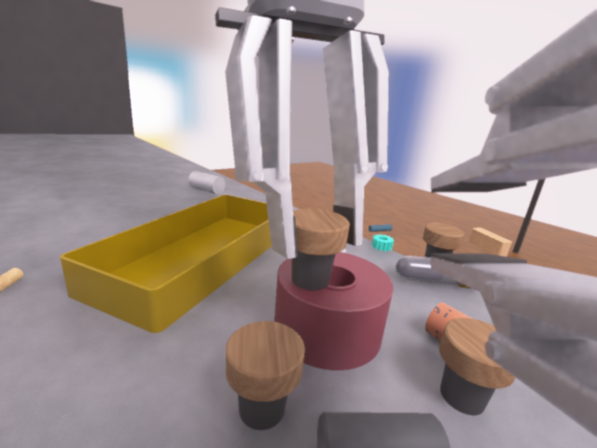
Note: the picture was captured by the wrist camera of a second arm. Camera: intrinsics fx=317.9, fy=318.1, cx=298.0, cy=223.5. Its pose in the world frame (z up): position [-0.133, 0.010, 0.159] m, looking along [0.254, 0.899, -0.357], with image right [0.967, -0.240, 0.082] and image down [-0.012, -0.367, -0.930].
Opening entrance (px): (334, 275)
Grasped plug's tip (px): (310, 280)
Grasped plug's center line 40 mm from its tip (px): (316, 224)
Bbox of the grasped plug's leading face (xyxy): [291, 270, 329, 290]
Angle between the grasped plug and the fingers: 13°
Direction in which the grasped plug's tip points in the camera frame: [-0.09, 0.93, 0.36]

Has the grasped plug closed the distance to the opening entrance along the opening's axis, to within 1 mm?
Yes
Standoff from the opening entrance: 0.0002 m
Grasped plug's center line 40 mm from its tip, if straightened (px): (316, 224)
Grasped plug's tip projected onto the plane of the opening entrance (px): (310, 280)

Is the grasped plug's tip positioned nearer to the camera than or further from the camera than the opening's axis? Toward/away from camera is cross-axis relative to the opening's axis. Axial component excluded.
Nearer

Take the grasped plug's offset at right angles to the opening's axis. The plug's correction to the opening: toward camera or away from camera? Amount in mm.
Away from camera, 11.2 mm.

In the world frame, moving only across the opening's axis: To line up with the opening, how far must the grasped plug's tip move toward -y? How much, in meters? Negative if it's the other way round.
-0.0045

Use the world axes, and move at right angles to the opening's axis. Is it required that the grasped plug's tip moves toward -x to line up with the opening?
No

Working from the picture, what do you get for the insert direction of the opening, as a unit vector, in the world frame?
[0.00, 0.00, -1.00]

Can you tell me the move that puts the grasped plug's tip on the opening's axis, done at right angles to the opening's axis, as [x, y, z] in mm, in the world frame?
[18.9, 4.5, 0.0]

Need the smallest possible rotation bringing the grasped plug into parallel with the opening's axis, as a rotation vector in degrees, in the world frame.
[0, 0, 0]
